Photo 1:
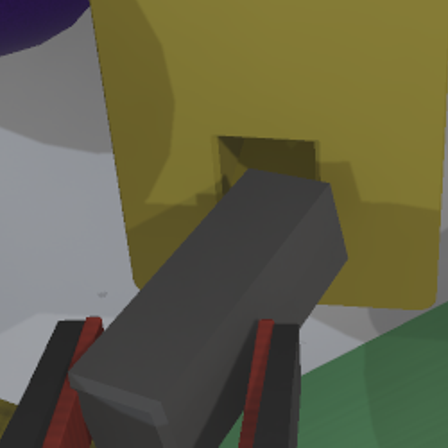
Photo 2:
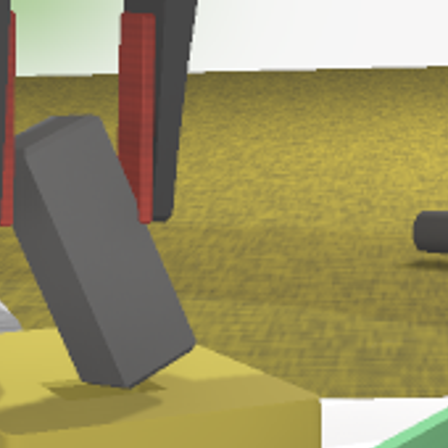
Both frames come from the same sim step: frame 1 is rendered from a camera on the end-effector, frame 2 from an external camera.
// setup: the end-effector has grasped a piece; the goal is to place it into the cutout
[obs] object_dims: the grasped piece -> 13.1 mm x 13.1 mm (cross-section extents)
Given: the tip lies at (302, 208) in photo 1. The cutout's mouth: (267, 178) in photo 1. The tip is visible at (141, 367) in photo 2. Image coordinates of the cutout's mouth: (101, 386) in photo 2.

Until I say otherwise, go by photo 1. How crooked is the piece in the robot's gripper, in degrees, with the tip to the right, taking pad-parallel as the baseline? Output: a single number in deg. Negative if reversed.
+25
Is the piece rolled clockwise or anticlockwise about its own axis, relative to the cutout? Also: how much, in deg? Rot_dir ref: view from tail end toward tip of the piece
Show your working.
Across its tip, its midline runs from (268, 202) to (336, 215)
Matched to the cutout, that would run from (267, 195) to (337, 222)
So it's rolled about 12° anticlockwise
=> Anticlockwise, 12°
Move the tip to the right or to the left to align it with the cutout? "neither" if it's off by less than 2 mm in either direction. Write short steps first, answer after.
Tip at (302, 208), cutout at (267, 178)
Gap along the axis ≈ 2.6 mm
Pushed straight in, it lands at (304, 195)
Its miss has a component of 40.5 px to the right
Scale that way ≈ 7.18 px/mm
Offset = 40.5 / 7.18 = 5.6 mm
=> Left
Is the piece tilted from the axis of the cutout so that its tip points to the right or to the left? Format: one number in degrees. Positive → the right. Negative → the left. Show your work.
Tip at (302, 208)
30 mm back along its center line: (167, 380)
If it were straight, that would be at (261, 403)
The difference has a component of 96.6 px to the left
At about 8.84 px/mm, that's 96.6 / 8.84 = 10.9 mm
Its tail end leans asin(10.9 / 30) = 21° that way, so its tip points to the right
=> +21
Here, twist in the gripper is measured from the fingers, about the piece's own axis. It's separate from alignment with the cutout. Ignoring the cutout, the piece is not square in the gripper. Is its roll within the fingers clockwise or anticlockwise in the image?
Anticlockwise
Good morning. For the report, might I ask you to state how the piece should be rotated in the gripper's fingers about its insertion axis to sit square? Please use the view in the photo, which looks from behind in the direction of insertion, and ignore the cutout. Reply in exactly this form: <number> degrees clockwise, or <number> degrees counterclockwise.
12 degrees clockwise
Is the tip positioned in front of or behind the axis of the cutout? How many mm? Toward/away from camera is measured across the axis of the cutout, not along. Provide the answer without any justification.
Behind, 1.5 mm
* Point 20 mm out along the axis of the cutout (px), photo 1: (237, 294)
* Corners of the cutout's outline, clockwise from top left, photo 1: (216, 139), (313, 145), (316, 216), (222, 211)
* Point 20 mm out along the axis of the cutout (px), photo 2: (96, 249)
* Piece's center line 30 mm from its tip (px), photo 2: (59, 181)
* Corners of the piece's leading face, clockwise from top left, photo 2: (91, 384), (151, 346), (191, 351), (130, 389)
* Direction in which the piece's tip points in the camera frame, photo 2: [0.36, 0.90, 0.25]
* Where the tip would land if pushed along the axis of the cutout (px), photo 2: (141, 385)
